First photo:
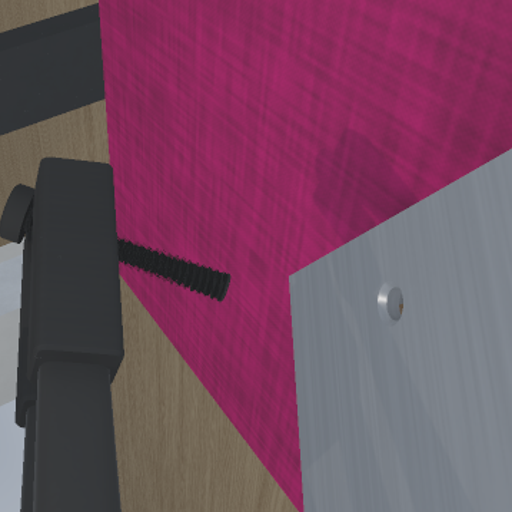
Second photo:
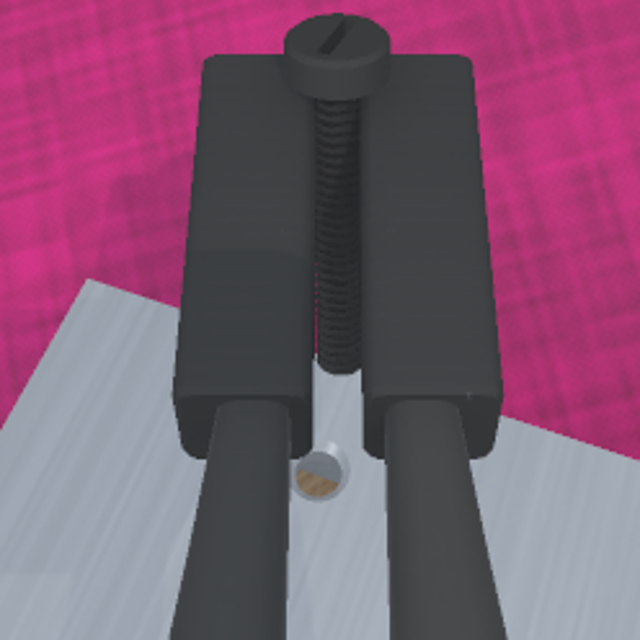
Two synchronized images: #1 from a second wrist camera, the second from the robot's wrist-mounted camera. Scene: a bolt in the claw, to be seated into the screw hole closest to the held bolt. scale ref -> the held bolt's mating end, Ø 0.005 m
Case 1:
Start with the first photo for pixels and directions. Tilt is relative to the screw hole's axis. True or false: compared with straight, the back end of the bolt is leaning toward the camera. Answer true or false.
false

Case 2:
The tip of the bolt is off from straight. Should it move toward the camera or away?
away

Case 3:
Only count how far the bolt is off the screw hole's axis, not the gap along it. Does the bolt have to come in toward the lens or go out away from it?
out

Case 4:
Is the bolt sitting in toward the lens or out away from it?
in

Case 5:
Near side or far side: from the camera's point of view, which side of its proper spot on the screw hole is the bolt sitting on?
Near side

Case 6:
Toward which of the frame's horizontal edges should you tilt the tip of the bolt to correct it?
Toward the top edge
